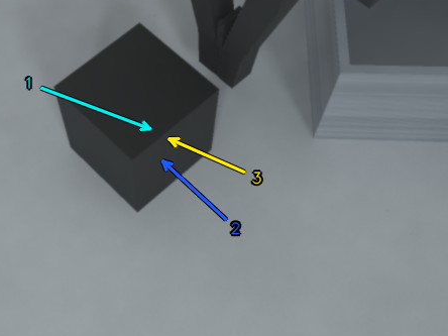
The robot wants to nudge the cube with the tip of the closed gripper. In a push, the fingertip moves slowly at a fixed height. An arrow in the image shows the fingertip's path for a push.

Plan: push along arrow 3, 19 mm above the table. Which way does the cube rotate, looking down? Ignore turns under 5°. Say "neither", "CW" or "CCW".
neither
